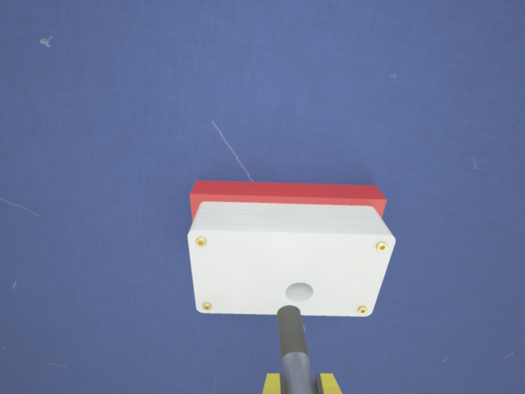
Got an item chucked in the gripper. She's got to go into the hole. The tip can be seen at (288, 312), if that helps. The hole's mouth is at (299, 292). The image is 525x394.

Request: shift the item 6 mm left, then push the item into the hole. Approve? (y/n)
No. That move goes the wrong way. Tilt the item's back end 2 degrees left, pivoting on its tip. Move the item 6 mm right. Then guide it straight in.
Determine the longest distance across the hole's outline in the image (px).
28 px
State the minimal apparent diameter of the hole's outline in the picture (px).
20 px
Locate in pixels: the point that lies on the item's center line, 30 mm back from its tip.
(298, 386)
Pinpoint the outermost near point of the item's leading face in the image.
(287, 304)
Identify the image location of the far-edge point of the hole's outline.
(300, 302)
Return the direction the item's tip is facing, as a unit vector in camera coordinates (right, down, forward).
[-0.04, -0.48, 0.88]
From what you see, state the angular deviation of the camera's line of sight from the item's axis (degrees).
52 degrees
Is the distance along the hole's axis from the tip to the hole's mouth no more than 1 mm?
no
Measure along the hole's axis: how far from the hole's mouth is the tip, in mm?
11 mm
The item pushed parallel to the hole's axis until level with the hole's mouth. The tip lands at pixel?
(286, 293)
